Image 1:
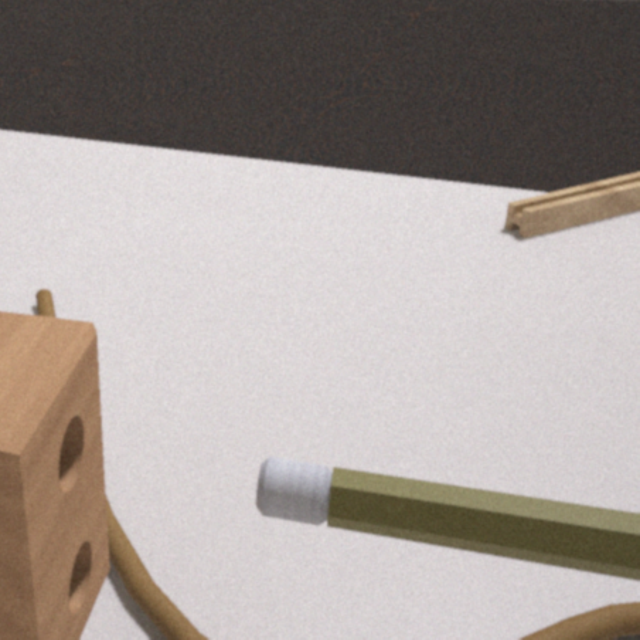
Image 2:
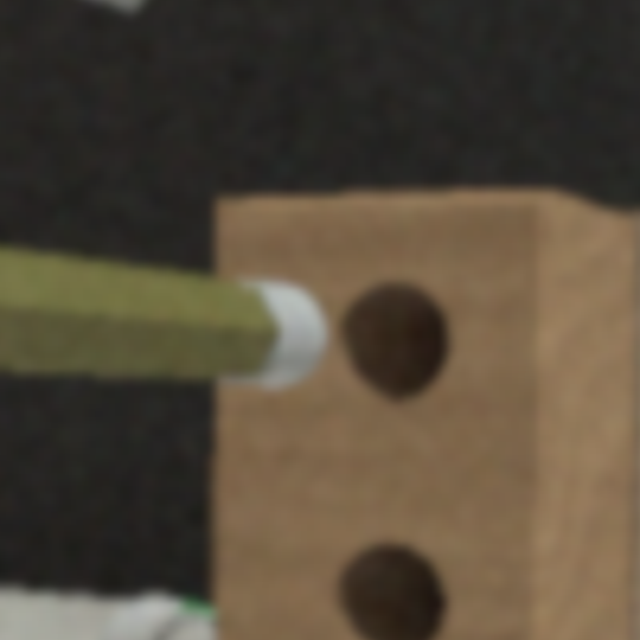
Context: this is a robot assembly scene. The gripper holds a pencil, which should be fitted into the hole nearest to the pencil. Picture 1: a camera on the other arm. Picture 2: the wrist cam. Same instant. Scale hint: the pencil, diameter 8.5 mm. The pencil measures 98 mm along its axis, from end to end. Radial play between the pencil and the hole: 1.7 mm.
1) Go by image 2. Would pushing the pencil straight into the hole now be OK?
Yes. It's lined up and straight, so guide it straight in.
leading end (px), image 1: (259, 485)
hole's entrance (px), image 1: (71, 453)
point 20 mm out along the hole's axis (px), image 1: (200, 475)
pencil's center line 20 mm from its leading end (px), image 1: (407, 509)
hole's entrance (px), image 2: (393, 341)
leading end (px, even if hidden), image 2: (283, 336)
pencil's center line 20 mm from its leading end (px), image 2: (179, 326)
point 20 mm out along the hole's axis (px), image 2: (314, 335)
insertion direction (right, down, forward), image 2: [0.50, -0.05, 0.87]
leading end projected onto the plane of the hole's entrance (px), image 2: (399, 345)
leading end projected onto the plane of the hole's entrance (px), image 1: (73, 452)

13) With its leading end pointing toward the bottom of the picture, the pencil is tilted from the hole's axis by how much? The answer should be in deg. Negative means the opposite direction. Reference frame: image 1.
1
